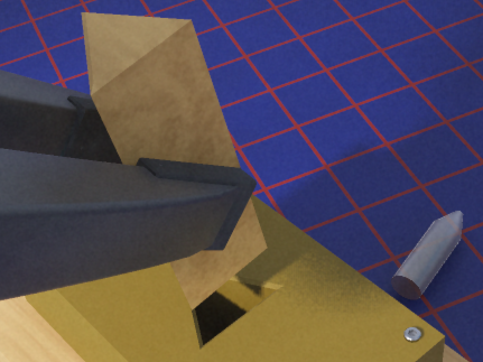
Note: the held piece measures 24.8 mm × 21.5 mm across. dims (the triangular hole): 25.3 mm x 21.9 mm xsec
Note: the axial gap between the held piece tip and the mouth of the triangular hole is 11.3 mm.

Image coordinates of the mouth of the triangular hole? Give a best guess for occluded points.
[221, 298]
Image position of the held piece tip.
[213, 265]
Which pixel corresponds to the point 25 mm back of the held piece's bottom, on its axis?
[188, 205]
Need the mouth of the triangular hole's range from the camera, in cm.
26.0 cm
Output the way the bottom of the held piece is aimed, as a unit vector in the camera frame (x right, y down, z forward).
[0.28, 0.59, 0.76]
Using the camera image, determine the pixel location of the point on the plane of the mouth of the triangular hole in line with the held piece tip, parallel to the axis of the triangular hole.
[217, 292]
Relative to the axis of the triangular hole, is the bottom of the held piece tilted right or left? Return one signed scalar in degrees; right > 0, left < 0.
8
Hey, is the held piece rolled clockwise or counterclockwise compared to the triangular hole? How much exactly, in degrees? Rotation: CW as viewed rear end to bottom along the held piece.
Clockwise, 2 degrees
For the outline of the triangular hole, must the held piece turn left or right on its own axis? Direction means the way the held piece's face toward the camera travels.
Right
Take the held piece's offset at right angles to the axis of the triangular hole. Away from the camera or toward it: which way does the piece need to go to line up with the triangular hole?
toward
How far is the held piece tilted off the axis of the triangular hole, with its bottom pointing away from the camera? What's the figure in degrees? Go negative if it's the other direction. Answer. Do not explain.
4
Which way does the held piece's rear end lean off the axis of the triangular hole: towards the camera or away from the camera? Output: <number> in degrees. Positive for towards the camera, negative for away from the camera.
4
